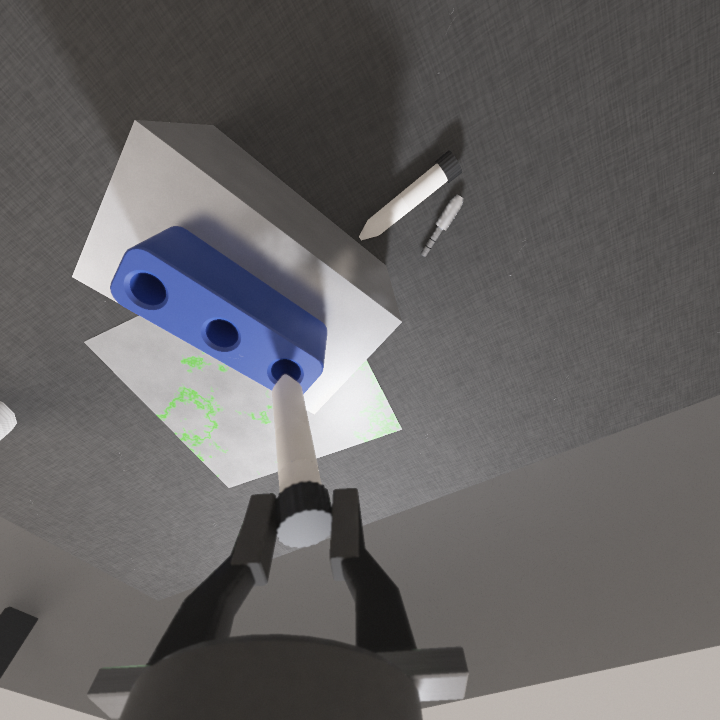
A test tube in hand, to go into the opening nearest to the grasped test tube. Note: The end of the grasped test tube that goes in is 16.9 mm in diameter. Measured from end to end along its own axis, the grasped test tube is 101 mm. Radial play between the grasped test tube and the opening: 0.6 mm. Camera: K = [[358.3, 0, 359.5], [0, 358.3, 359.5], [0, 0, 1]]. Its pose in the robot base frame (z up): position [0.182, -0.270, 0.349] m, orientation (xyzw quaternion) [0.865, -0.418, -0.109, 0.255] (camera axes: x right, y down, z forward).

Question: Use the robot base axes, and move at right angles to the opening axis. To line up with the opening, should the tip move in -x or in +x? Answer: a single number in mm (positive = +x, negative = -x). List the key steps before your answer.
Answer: Move right ≈ -0.4 mm, along [0.35, -0.94, 0.00]
Move away from the camera ≈ -1.2 mm, along [-0.94, -0.35, 0.00]
x: -0.4 × 0.35 + -1.2 × -0.94 = 1.0 mm
Answer: 1.0

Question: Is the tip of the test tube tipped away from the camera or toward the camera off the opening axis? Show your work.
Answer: Tip at [285, 377]
50 mm back along its center line: [293, 433]
If it were straight, that would be at [269, 437]
The difference has a component of 6.4 px toward the camera
At about 1.52 px/mm, that's 6.4 / 1.52 = 4.2 mm
Its rear end leans asin(4.2 / 50) = 5° that way, so its tip points away from the camera
Answer: Away

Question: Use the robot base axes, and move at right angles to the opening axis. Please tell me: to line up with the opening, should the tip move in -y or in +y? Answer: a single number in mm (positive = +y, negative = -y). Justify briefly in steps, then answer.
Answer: Move right ≈ -0.4 mm, along [0.35, -0.94, 0.00]
Move away from the camera ≈ -1.2 mm, along [-0.94, -0.35, 0.00]
y: -0.4 × -0.94 + -1.2 × -0.35 = 0.8 mm
Answer: 0.8

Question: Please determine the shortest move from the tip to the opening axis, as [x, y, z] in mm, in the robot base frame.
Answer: [0.9, 0.8, 0.0]

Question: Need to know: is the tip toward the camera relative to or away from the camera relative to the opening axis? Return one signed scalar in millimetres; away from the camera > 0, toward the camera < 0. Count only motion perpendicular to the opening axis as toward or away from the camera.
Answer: 1.2

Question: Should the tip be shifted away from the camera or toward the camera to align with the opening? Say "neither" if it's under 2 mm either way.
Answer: neither

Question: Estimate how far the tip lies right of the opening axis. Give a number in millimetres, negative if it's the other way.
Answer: 0.4

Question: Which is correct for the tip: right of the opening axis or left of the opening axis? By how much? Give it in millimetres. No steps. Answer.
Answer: 0.4 mm right

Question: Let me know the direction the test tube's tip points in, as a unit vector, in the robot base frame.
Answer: [-0.15, 0.16, -0.97]

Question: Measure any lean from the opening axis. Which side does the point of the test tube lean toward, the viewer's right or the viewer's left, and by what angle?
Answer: The viewer's left, 12°

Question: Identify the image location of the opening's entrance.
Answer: [285, 373]

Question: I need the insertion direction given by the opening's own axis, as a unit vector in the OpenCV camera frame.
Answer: [-0.03, -0.53, 0.85]

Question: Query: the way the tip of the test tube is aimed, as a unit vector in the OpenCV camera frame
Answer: [-0.25, -0.50, 0.83]

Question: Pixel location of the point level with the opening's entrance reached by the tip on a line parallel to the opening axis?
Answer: [285, 375]
